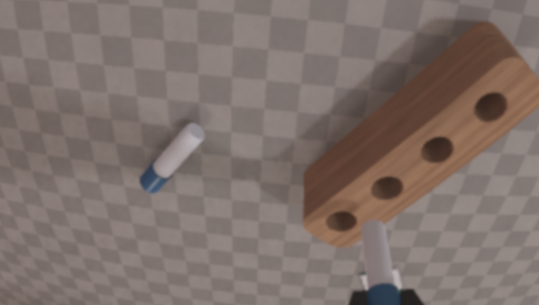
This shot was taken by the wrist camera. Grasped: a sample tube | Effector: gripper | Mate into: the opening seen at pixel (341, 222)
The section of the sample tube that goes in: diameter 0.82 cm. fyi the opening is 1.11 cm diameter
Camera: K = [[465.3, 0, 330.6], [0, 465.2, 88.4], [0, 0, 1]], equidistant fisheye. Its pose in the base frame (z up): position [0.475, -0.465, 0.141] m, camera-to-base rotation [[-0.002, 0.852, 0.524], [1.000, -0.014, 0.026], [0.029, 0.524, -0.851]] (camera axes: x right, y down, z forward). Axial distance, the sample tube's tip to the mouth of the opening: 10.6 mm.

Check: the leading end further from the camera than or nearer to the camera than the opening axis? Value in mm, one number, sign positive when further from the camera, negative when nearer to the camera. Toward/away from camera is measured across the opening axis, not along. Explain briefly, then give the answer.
Leading end at (372, 227), opening at (341, 222)
Gap along the axis ≈ 10.6 mm
Pushed straight in, it lands at (369, 204)
Its miss has a component of 14.7 px nearer to the camera
Scale that way ≈ 1.89 px/mm
Offset = 14.7 / 1.89 = 7.8 mm
=> -7.8
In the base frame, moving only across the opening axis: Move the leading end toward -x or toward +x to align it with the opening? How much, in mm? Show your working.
Move to the right ≈ -10.7 mm, along [-0.10, 1.00, 0.00]
Move further from the camera ≈ 7.8 mm, along [1.00, 0.10, 0.00]
x: -10.7 × -0.1 + 7.8 × 1.0 = 8.9 mm
=> 8.9 mm +x
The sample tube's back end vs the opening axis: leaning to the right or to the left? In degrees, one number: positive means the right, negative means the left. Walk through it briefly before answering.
Leading end at (372, 227)
20 mm back along its center line: (379, 275)
If it were straight, that would be at (378, 275)
The difference has a component of 1.0 px to the right
At about 3.29 px/mm, that's 1.0 / 3.29 = 0.3 mm
Its back end leans asin(0.3 / 20) = 1° that way, so its leading end points to the left
=> 1
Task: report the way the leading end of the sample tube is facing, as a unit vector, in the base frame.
[0.00, -0.02, -1.00]
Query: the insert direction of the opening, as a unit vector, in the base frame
[0.00, 0.00, -1.00]
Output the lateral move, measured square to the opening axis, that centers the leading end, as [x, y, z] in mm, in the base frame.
[8.8, -9.8, 0.0]
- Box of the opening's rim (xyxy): [326, 211, 356, 232]
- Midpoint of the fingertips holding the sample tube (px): (382, 296)
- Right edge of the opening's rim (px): (356, 220)
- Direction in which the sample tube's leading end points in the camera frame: [-0.05, -0.53, 0.85]
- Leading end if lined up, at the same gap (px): (342, 244)
